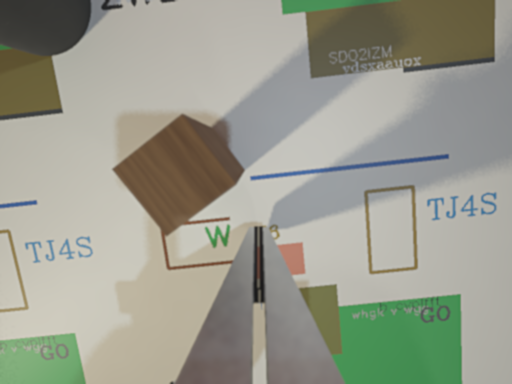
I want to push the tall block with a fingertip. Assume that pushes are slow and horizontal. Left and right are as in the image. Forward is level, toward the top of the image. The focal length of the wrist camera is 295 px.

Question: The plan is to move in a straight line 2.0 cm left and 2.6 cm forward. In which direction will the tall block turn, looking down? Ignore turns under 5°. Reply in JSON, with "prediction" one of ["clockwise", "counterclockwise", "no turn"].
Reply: {"prediction": "no turn"}

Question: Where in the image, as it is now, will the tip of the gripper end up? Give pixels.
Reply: (218, 183)

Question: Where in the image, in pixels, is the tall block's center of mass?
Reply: (195, 169)

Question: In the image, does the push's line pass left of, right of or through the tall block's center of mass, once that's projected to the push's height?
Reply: Through it
